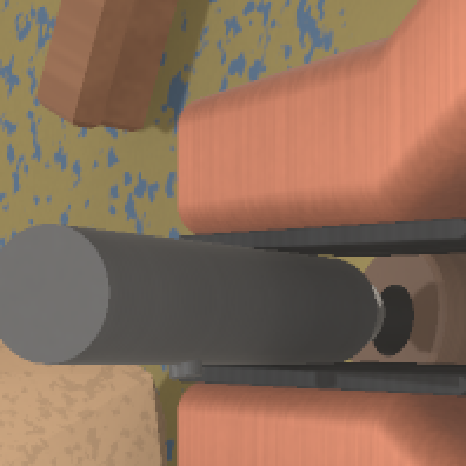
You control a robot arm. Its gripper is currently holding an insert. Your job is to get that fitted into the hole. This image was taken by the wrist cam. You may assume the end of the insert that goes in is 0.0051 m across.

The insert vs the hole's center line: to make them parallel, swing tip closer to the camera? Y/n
yes
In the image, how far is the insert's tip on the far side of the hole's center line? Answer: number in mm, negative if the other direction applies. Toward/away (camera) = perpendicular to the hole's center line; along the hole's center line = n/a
-1
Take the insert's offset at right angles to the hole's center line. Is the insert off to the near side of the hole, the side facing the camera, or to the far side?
near
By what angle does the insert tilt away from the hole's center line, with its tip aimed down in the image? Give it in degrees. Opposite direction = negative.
-2.0
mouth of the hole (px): [391, 320]
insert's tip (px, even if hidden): [358, 313]
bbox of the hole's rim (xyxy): [370, 284, 413, 356]
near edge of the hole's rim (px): [413, 323]
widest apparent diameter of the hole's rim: 72 px
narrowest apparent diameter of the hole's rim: 42 px
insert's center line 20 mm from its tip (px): [242, 305]
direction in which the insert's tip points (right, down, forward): [0.42, 0.02, 0.91]
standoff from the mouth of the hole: 4 mm
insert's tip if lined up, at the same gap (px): [349, 313]
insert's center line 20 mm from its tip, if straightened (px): [119, 276]
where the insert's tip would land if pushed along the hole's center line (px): [401, 319]
